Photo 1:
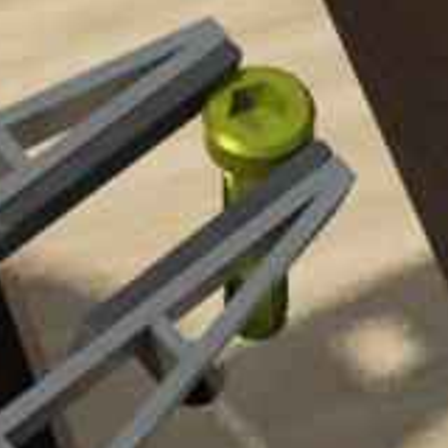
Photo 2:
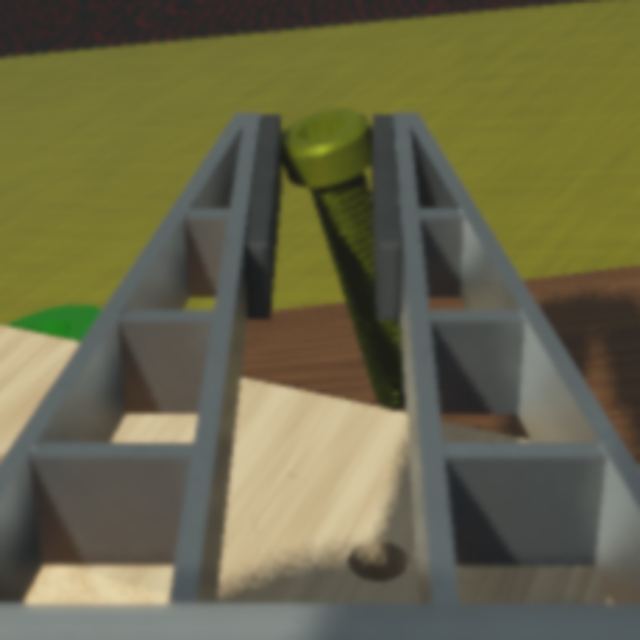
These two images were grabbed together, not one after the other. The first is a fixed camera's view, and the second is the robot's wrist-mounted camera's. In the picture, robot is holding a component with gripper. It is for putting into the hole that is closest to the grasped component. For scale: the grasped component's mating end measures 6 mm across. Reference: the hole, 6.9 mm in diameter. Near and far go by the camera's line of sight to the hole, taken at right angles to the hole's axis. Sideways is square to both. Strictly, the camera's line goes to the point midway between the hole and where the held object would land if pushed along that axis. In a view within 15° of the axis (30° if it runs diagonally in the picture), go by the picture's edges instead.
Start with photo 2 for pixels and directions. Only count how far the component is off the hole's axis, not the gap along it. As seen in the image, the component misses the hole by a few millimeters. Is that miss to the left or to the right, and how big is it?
To the right, 2.5 mm
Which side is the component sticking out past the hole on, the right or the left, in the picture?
right
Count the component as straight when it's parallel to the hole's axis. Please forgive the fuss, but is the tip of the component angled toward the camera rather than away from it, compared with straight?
No
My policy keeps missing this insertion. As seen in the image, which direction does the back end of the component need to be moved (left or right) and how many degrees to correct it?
Right, 15.3 degrees
